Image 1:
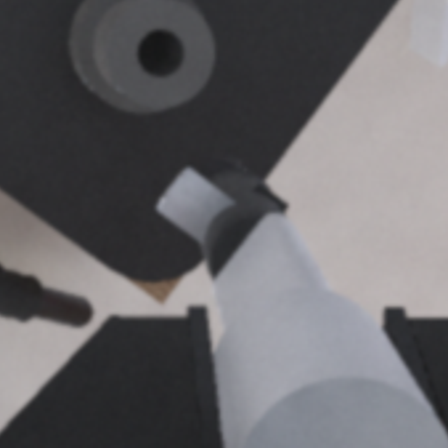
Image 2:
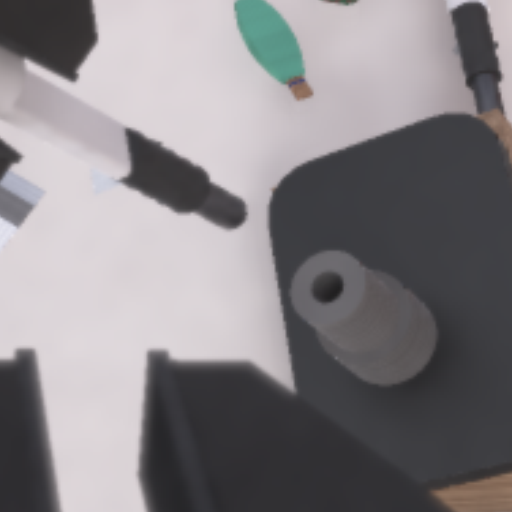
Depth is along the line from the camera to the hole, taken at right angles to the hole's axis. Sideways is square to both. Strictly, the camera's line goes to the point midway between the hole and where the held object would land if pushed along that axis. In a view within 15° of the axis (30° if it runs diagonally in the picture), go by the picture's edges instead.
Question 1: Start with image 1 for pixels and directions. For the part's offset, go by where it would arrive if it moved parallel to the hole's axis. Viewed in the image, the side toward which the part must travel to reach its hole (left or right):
Right
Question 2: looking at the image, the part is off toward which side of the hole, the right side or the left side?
the left side
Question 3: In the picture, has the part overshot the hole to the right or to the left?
It has overshot to the left.
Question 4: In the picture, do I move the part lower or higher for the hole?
Move it higher in the picture.
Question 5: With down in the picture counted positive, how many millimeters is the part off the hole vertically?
9.0 mm
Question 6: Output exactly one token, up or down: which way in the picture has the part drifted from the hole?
down
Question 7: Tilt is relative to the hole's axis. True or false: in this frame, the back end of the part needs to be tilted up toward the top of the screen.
True
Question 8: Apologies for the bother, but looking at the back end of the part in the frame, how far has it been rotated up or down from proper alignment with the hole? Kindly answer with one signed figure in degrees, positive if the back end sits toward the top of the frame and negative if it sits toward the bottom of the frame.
-2.9°
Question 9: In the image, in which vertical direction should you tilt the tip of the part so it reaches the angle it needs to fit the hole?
Down
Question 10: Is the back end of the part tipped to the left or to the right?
left
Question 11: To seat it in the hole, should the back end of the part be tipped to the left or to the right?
right
